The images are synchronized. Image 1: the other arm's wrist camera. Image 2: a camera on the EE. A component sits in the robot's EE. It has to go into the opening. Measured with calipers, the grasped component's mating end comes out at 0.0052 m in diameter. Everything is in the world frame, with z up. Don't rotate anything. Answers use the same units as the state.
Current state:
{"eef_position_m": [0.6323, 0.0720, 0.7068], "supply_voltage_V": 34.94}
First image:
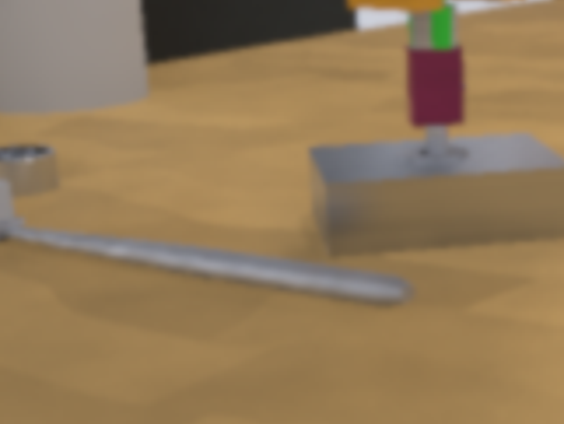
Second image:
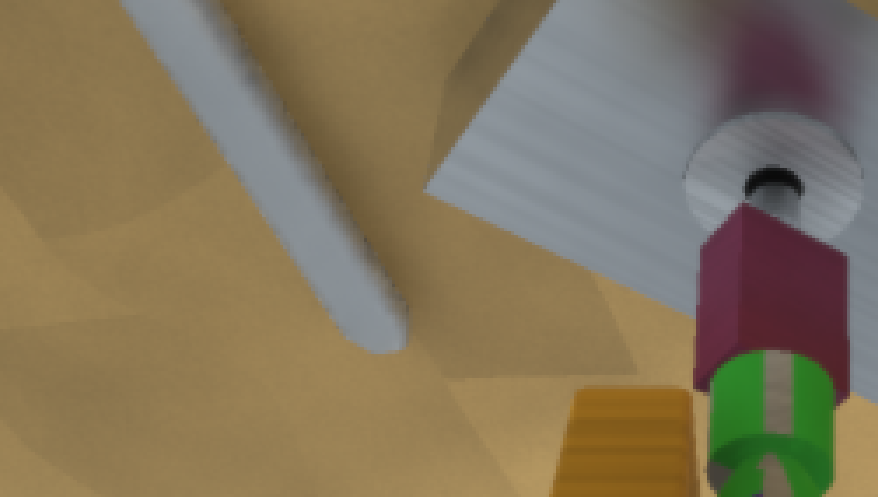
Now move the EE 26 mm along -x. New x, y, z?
[0.6063, 0.0720, 0.7068]
